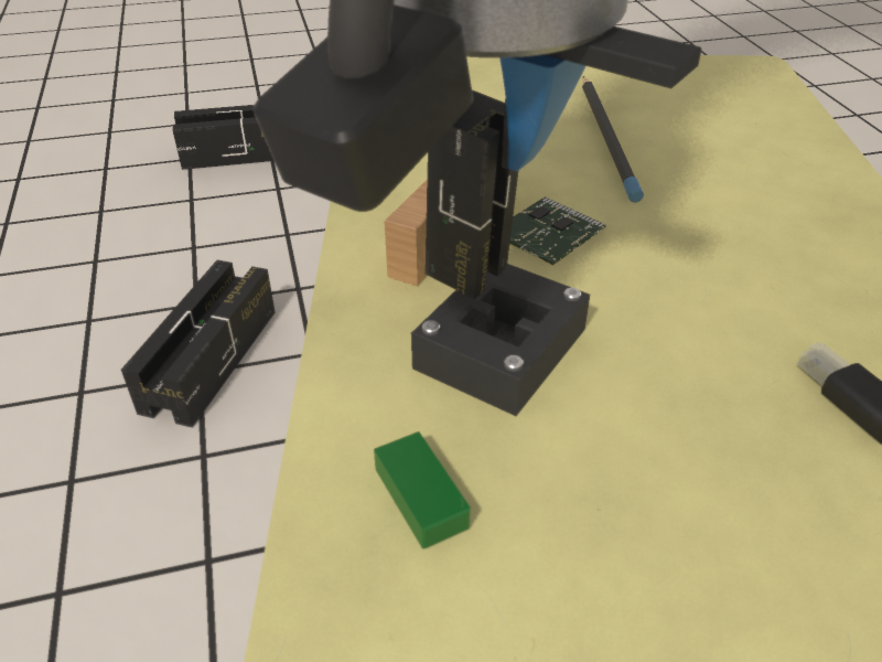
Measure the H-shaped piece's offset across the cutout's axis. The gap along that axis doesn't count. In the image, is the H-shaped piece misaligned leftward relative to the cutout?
Yes

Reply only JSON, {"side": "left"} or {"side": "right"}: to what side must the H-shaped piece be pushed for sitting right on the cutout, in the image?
{"side": "right"}

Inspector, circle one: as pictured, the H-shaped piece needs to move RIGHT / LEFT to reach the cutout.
Right

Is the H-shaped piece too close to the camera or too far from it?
Too far

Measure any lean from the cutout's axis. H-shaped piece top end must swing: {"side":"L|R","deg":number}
{"side":"L","deg":2}

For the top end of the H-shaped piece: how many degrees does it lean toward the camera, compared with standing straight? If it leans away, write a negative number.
+5°

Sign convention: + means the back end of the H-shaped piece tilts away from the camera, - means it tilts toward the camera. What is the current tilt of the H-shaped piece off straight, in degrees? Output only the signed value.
-5

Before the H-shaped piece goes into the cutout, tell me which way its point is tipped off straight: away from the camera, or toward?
Away
